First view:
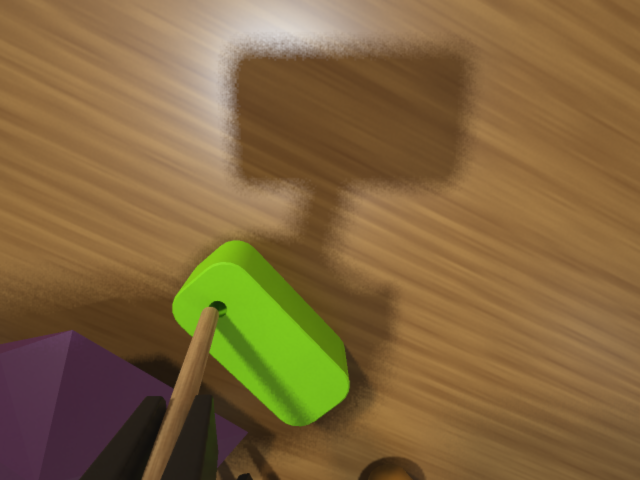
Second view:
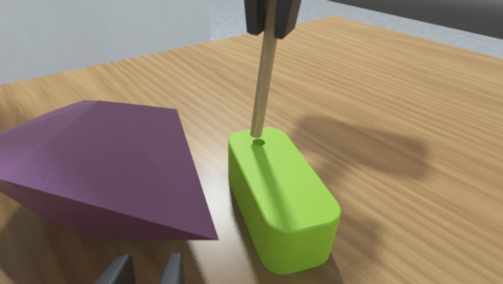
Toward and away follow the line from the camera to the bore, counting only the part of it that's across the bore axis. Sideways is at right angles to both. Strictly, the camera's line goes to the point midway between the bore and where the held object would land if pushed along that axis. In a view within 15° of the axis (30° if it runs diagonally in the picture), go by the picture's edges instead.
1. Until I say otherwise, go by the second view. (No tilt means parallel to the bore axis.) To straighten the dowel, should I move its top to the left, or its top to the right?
Top to the left

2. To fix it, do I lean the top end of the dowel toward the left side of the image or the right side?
Left side

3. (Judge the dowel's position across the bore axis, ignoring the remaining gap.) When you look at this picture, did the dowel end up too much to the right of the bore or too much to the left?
left
